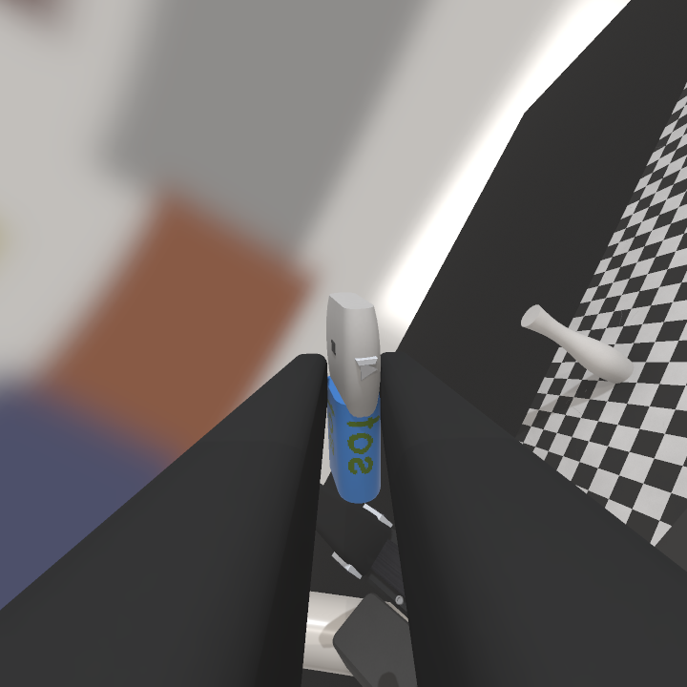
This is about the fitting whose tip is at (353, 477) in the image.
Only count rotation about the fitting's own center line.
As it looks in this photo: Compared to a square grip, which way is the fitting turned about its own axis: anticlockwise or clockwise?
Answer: Anticlockwise
